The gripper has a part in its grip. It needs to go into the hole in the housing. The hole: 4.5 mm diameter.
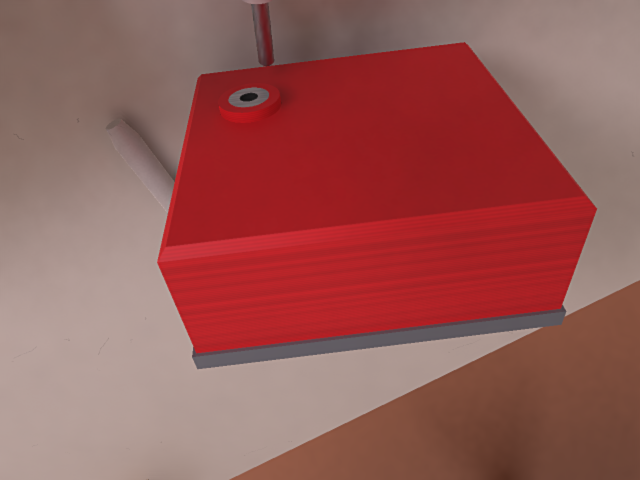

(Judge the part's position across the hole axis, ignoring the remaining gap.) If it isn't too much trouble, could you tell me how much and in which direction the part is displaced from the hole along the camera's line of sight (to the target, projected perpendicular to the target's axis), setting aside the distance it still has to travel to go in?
11.0 mm away from the camera

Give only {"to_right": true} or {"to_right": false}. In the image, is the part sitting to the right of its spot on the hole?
{"to_right": true}

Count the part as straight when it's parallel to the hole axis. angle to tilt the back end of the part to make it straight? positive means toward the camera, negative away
-12°

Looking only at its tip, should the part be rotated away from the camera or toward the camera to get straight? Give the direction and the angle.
Toward the camera, 12°

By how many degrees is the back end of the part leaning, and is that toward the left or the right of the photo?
2°, toward the right.

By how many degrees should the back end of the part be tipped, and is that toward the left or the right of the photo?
2°, toward the left.

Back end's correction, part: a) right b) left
b
